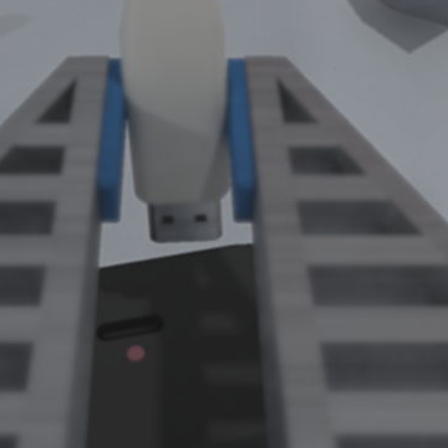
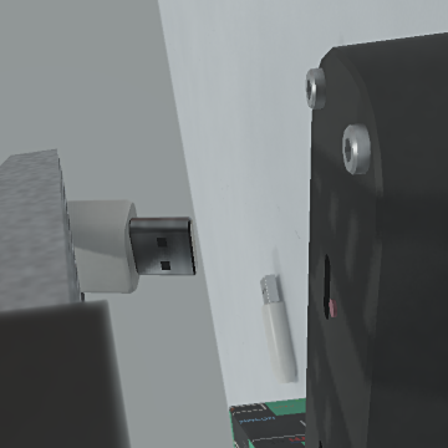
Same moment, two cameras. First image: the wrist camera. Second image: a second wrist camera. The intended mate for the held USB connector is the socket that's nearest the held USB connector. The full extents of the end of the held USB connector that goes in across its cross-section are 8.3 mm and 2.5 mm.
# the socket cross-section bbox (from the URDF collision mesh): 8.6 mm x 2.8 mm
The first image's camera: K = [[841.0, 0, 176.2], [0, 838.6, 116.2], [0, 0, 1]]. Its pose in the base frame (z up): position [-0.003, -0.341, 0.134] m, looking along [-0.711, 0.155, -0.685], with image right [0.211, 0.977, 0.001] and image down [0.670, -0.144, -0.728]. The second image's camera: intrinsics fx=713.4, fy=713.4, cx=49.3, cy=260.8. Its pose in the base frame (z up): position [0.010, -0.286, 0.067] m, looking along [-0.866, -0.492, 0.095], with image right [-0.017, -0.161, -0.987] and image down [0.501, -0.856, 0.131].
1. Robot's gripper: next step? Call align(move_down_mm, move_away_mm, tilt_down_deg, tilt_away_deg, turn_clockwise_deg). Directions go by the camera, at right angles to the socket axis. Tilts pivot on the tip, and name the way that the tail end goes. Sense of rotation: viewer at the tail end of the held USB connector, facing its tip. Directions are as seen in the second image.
align(5.9, 4.1, 5, -9, -12)
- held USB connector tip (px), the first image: (186, 236)
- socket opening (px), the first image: (130, 327)
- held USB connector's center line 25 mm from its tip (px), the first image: (172, 33)
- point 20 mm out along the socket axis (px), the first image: (120, 211)
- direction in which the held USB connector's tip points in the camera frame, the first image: [0.06, 0.88, 0.47]
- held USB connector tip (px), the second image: (194, 246)
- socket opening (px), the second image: (326, 287)
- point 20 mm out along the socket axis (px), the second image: (153, 299)
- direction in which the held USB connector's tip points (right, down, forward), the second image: [0.94, 0.01, -0.33]
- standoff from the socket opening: 15 mm
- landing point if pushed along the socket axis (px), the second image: (329, 235)
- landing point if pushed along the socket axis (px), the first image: (187, 319)
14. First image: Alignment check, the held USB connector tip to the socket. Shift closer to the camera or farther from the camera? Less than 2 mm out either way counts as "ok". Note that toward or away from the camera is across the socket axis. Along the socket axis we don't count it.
ok
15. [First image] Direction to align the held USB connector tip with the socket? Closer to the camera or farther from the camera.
closer
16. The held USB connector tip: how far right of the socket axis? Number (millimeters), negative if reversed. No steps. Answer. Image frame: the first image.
7
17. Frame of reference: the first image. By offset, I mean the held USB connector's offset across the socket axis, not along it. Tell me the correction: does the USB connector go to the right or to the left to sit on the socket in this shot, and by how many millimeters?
To the left, 7 millimeters
